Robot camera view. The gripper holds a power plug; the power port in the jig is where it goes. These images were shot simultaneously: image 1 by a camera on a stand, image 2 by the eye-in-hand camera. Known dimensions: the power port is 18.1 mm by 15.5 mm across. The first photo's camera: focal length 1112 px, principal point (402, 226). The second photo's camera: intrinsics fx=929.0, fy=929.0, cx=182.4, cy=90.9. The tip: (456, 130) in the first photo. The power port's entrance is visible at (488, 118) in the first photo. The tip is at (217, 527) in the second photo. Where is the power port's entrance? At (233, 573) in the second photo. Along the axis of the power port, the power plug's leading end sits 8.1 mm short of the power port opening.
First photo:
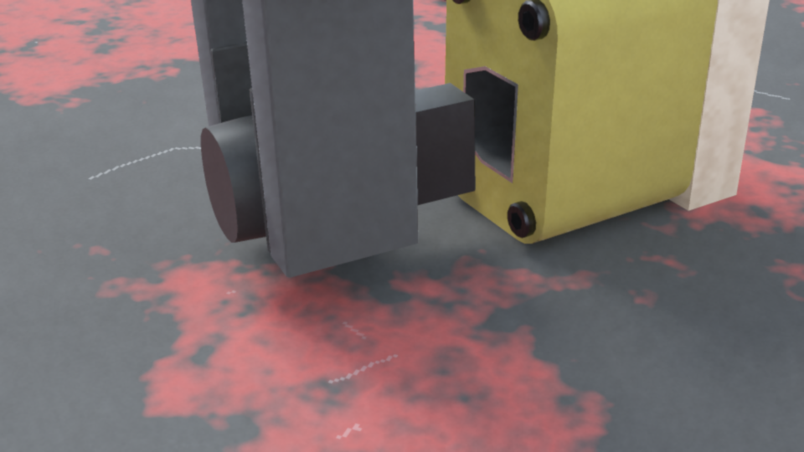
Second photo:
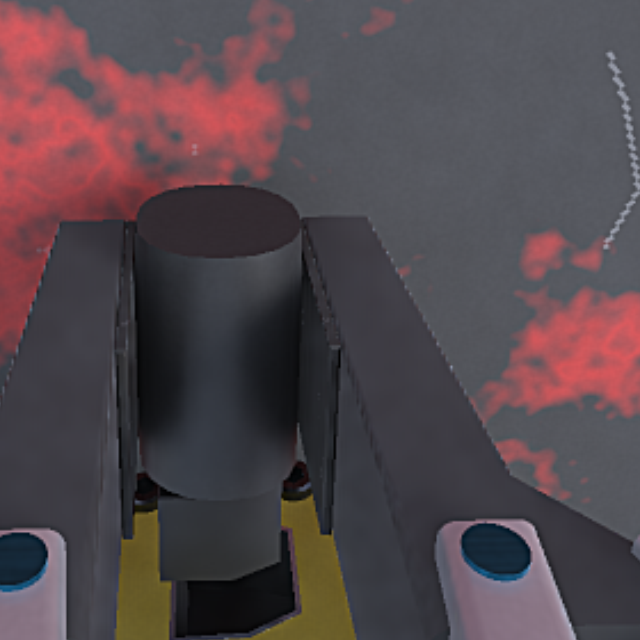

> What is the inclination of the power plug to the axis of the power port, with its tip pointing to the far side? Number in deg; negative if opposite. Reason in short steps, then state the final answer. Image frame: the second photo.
If it were straight, the power plug would be seen about 45° from end-on
It's seen about 47° from end-on
Its rear end leans 47 - 45 = 2° to the far side, so its tip points to the near side
Answer: -2
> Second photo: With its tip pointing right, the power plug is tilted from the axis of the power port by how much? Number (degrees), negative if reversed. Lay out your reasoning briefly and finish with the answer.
Tip at (217, 527)
30 mm back along its center line: (217, 327)
If it were straight, that would be at (191, 333)
The difference has a component of 27.0 px right
At about 8.3 px/mm, that's 27.0 / 8.3 = 3.3 mm
Its rear end leans asin(3.3 / 30) = 6° that way, so its tip points left
Answer: -6
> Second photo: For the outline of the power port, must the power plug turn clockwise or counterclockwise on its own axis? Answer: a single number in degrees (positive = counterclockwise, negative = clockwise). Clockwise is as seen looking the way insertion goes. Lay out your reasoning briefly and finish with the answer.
Across its tip, its midline runs from (160, 528) to (274, 526)
Matched to the power port, that would run from (160, 526) to (274, 527)
So it's rolled about 2° counterclockwise
Answer: -2
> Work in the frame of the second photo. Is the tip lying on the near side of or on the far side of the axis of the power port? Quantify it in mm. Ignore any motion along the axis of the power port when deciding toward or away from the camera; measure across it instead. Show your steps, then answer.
The second photo: tip at (217, 527), power port at (233, 573)
The first photo: tip at (456, 130), power port at (488, 118)
Let g be the gap along the axis, d the offset away from the second photo's camera, and s the offset to the right in the second photo
s ≈ -1.4 mm
In the second photo it looks 5.6 mm out along the axis: 0.68 g + 0.73 d + 0.01 s = 5.6
In the first photo it looks 0.7 mm across the axis (down is positive): 0.91 d - 0.41 s = 0.7
Solving: g = 8.1 mm, d = 0.1 mm
Answer: far side, 0.1 mm
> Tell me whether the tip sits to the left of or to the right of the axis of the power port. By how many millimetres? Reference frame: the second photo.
left, 1.4 mm
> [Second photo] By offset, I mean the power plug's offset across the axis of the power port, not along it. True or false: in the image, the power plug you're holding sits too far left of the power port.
True
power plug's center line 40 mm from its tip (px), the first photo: (244, 179)
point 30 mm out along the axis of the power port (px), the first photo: (345, 155)
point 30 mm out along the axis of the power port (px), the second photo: (209, 387)
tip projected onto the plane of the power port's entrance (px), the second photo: (223, 574)
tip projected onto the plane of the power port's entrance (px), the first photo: (492, 121)
